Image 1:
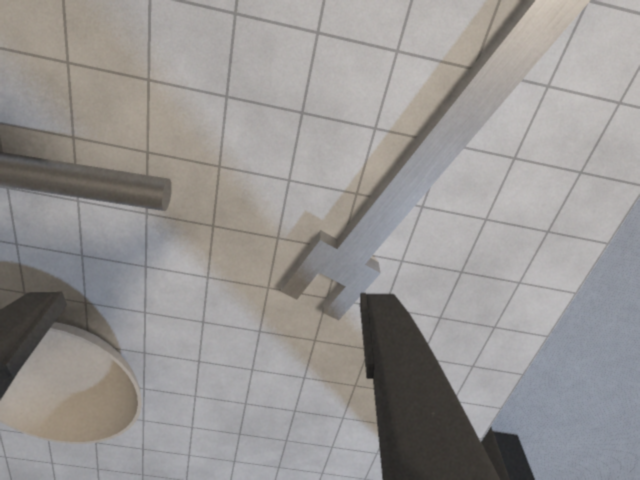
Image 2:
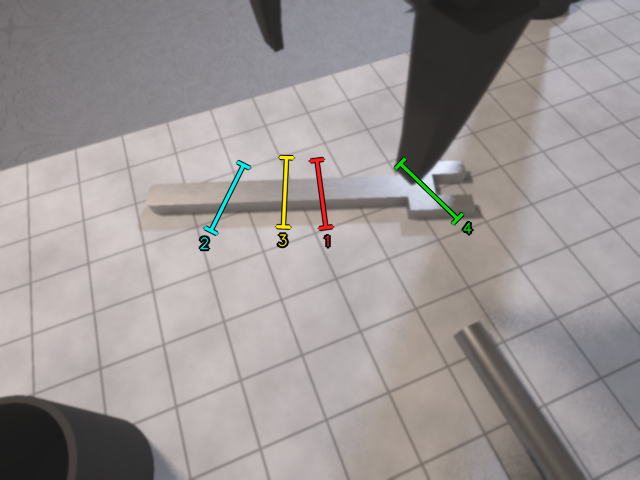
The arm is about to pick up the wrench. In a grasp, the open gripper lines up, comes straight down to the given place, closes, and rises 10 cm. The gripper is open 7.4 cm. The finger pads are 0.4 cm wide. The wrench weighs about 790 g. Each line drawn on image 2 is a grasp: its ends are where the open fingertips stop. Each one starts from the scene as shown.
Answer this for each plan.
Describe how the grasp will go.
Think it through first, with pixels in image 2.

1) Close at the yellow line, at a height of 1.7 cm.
Open fingertips: [286, 157] and [283, 226]
Way in: clear.
Between the pads: nothing. They close 0.3 cm short of it.
Answer: The fingers miss it, and close on air.

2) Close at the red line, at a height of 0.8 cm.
Open fingertips: [316, 160] and [325, 227]
Way in: clear.
The fingers overlap it by 0.5 cm from their tips.
Width at the pads: 2.3 cm
Once gripped, the pads press on it about 5° from head-on.
Weight: about 790 g
Center of mass: [322, 193], 0.2 cm horizontally from the middle of where it's gripped
The pads can hold that.
Answer: It's held firmly, and lifts cleanly.
